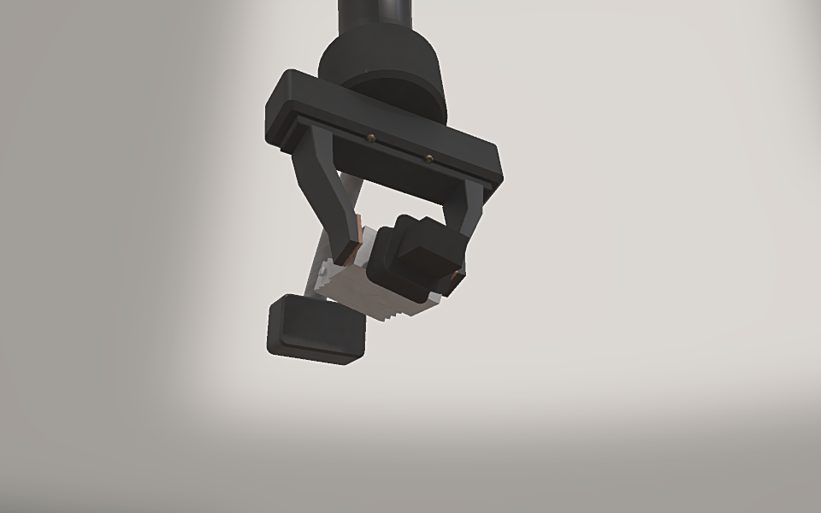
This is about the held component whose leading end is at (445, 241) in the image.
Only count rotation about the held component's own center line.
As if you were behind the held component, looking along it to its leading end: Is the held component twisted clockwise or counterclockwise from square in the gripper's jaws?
Counterclockwise
